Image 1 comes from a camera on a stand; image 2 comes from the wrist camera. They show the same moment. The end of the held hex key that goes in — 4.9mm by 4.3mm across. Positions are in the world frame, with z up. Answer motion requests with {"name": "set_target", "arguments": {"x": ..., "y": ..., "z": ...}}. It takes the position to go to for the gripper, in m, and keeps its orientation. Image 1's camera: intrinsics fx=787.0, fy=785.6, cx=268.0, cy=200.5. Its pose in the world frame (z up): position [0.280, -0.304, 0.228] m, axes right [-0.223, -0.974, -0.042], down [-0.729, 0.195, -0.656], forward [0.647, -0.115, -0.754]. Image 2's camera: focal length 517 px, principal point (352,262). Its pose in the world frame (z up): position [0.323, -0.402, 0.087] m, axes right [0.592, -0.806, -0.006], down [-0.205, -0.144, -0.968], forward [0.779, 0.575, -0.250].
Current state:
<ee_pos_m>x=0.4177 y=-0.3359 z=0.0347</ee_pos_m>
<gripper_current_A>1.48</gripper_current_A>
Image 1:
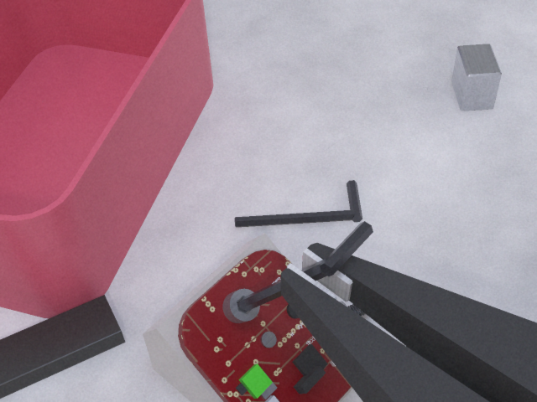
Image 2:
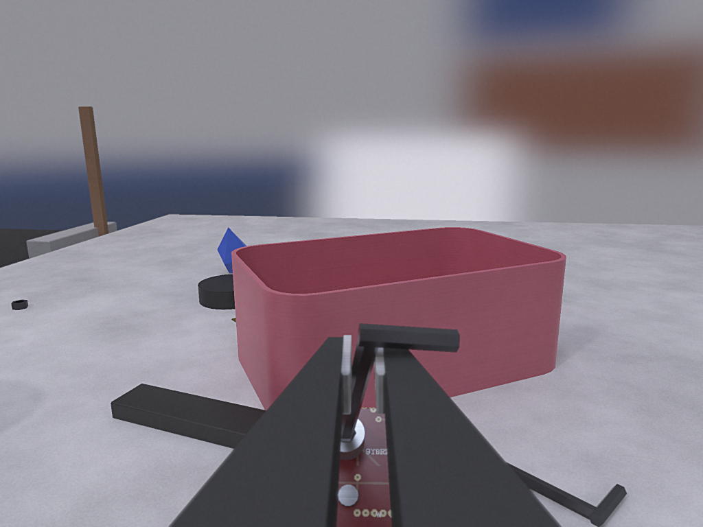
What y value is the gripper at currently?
-0.3359
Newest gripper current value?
1.48 A
